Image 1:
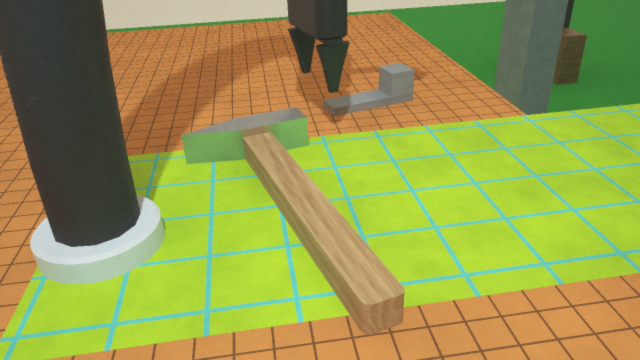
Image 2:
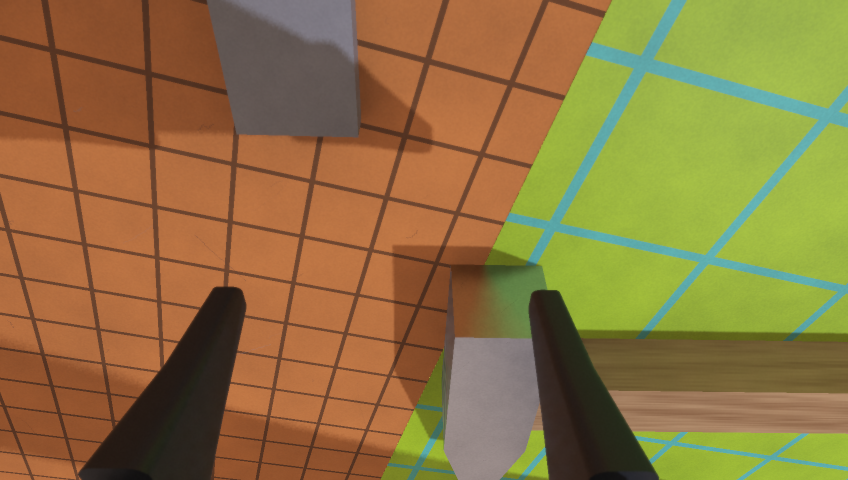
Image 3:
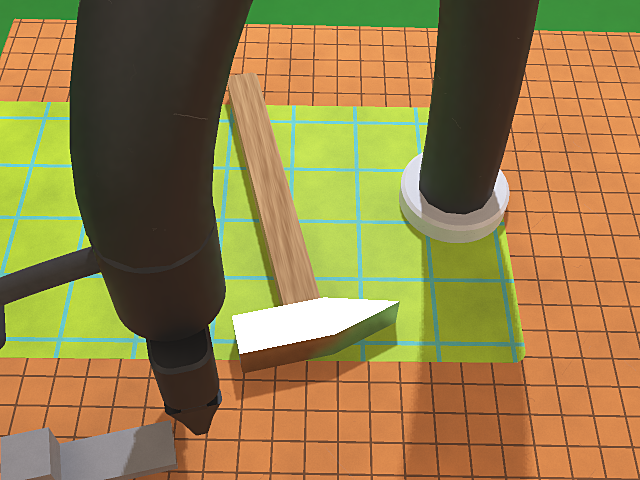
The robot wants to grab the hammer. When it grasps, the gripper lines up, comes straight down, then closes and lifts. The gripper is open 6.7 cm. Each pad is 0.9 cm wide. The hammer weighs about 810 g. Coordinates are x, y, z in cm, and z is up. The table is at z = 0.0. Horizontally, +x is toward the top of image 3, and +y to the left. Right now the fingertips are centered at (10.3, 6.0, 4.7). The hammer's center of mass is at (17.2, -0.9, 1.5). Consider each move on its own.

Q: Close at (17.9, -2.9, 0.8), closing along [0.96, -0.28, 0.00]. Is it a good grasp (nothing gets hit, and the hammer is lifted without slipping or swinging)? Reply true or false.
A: false

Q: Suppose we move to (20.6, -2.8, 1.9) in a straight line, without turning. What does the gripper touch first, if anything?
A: The hammer
